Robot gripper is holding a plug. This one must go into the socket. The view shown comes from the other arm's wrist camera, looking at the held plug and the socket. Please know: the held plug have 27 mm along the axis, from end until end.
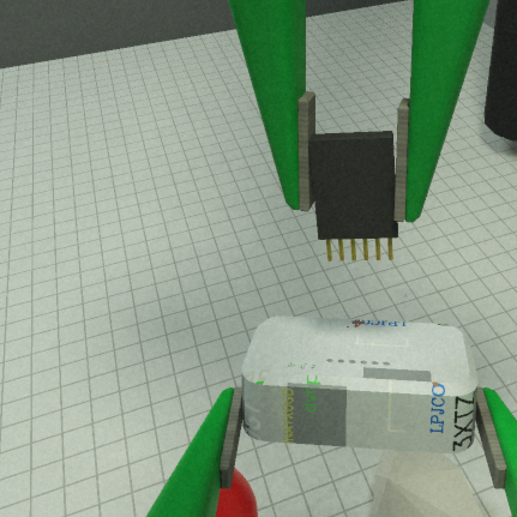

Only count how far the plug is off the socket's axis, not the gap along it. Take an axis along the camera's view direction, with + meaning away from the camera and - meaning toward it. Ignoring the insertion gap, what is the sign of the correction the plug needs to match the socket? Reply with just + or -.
+
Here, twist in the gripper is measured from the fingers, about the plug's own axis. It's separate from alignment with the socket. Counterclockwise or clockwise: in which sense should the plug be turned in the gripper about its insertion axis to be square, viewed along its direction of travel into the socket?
Clockwise
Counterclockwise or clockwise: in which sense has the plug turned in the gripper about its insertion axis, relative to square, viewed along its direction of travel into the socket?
Counterclockwise
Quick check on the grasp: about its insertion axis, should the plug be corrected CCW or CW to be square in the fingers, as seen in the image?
CW
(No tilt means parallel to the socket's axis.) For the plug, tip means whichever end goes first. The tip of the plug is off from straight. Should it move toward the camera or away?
toward
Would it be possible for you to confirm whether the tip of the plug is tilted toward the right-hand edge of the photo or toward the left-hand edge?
It is tilted toward the right-hand edge.
